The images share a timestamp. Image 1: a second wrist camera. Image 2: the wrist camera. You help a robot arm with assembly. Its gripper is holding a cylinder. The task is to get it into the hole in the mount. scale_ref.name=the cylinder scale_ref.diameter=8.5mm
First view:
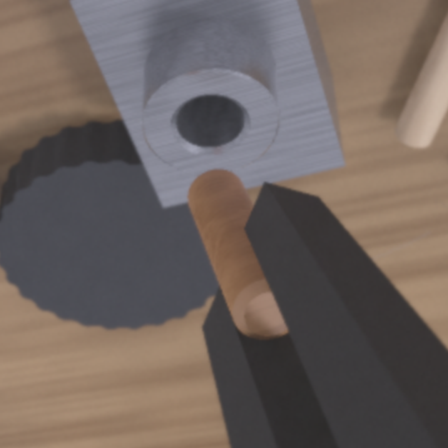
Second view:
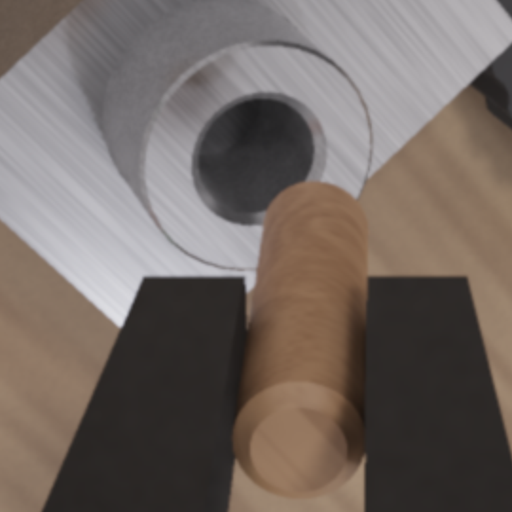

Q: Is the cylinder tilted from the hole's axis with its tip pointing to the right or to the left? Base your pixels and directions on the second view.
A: Right
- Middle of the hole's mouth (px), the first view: [210, 125]
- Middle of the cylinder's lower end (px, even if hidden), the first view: [214, 192]
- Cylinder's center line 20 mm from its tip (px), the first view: [241, 250]
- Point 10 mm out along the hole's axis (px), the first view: [211, 166]
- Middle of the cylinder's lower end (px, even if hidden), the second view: [316, 224]
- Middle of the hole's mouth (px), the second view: [260, 159]
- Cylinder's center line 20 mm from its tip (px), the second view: [307, 331]
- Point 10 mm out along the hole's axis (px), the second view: [296, 200]
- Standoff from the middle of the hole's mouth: 16.0 mm
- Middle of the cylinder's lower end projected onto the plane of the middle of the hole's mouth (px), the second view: [255, 156]
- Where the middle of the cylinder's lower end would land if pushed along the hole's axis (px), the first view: [213, 124]

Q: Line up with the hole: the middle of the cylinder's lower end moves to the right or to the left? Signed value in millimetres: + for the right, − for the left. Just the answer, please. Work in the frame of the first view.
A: -0.5
